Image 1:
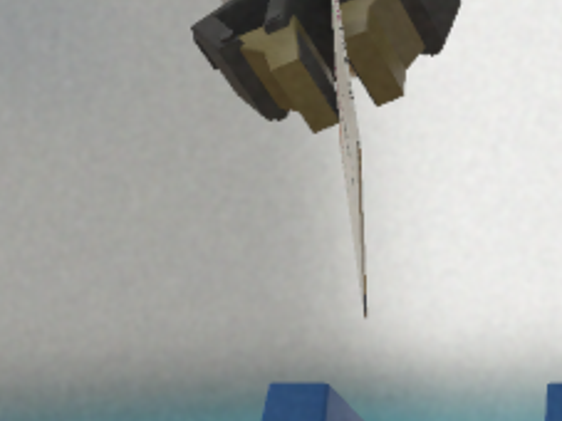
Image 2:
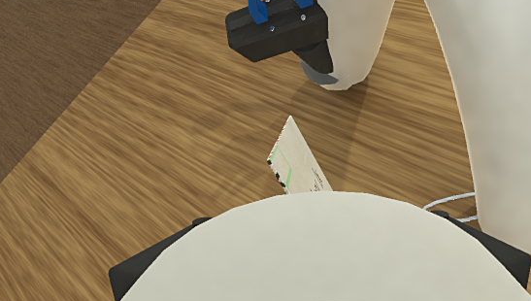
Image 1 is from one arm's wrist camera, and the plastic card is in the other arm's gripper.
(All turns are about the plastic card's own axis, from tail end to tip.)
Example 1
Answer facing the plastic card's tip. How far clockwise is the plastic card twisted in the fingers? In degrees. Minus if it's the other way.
27
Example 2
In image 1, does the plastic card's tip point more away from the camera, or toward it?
Toward
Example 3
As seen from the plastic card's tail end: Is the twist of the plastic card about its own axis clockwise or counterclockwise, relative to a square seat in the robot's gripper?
Counterclockwise
